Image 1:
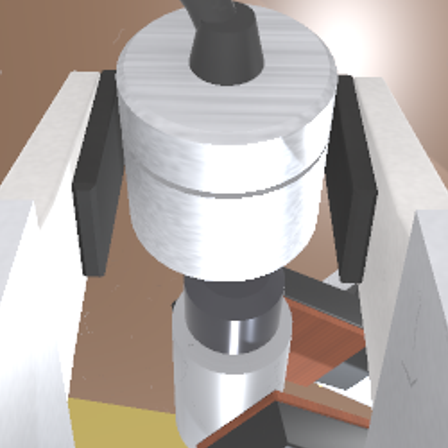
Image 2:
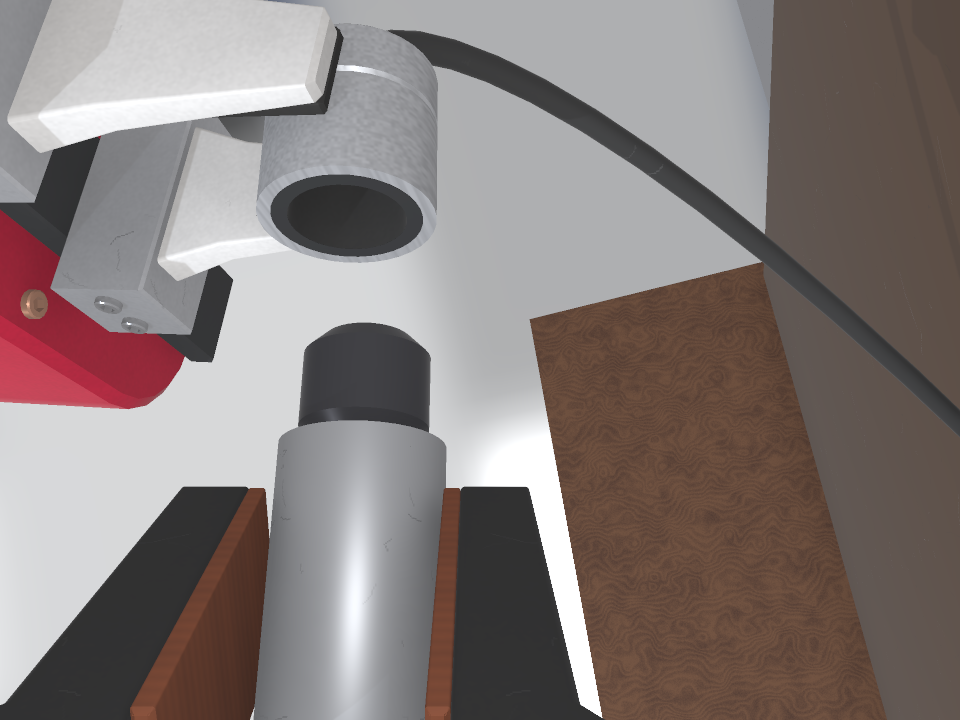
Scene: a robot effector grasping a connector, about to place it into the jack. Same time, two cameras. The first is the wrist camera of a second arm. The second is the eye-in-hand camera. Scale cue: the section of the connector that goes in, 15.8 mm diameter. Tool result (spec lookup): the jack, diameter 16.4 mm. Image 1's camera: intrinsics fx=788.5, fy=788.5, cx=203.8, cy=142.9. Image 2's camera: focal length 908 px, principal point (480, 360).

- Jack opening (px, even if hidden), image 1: (223, 204)
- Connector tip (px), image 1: (234, 268)
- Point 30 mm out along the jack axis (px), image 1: (220, 329)
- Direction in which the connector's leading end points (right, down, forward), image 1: [0.01, -0.72, -0.69]
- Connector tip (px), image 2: (368, 341)
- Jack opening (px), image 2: (347, 218)
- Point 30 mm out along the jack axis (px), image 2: (336, 424)
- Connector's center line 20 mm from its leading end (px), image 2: (360, 496)
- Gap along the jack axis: 20 mm
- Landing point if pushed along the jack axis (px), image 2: (374, 207)
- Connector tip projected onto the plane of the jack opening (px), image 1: (238, 180)

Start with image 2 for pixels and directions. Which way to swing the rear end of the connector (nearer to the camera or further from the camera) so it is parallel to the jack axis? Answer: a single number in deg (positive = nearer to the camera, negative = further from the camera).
1

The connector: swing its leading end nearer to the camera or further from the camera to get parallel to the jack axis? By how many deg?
1° further

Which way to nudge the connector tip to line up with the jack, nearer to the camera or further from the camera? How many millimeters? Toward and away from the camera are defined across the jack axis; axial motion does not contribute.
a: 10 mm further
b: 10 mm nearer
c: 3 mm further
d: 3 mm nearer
c

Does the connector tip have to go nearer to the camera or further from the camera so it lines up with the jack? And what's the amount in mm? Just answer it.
3 mm further

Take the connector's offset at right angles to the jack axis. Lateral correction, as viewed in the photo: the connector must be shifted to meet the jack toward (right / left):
Left

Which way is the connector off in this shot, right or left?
It's off to the right.

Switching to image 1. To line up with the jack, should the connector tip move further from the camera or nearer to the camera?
Nearer
